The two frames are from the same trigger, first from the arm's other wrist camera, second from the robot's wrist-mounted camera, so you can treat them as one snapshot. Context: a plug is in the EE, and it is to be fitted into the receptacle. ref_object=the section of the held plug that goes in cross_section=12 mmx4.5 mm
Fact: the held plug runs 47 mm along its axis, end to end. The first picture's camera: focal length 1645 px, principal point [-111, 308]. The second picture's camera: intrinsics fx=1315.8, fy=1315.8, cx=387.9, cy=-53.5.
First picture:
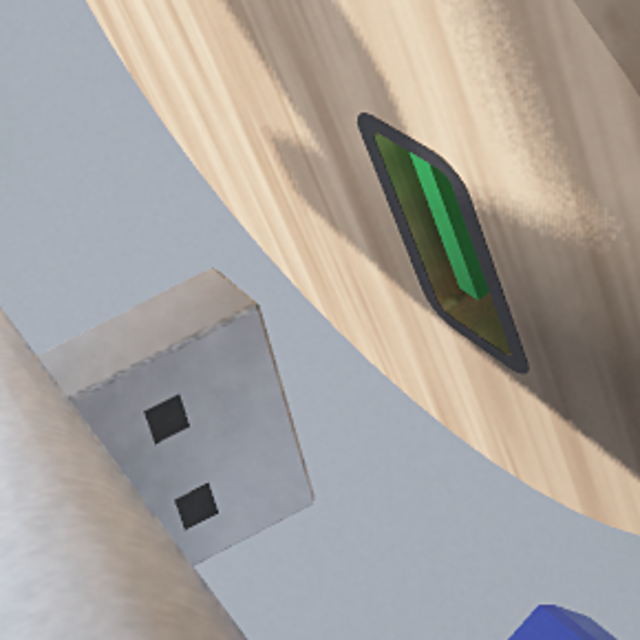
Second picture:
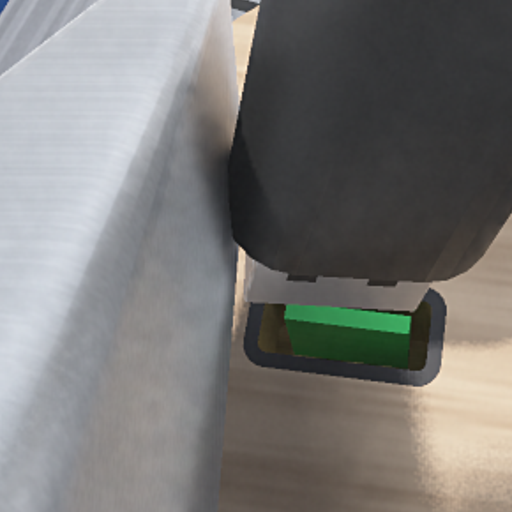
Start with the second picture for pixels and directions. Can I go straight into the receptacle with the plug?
No. Tilt the plug's rear end 11 degrees left, pivoting on its leading end. Twist it 7 degrees clockwise, as seen from its rear end. Move the plug 0.5 mm right and 0.8 mm towards the camera. Then guide it straight in.
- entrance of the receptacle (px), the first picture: [444, 246]
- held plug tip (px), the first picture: [267, 385]
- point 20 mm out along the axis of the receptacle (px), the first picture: [107, 508]
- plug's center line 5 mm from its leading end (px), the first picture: [173, 433]
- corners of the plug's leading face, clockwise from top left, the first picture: [213, 263], [261, 302], [319, 504], [272, 458]
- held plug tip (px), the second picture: [330, 276]
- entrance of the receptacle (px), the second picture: [345, 326]
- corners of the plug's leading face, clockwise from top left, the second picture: [246, 239], [415, 250], [416, 312], [242, 303]
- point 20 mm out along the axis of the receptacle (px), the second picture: [334, 242]
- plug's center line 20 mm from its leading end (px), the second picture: [382, 153]
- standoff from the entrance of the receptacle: 10.4 mm
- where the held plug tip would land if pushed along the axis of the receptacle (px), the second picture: [336, 316]
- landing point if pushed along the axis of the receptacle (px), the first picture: [439, 251]
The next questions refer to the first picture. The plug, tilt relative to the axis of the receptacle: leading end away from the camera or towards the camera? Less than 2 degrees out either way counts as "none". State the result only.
away
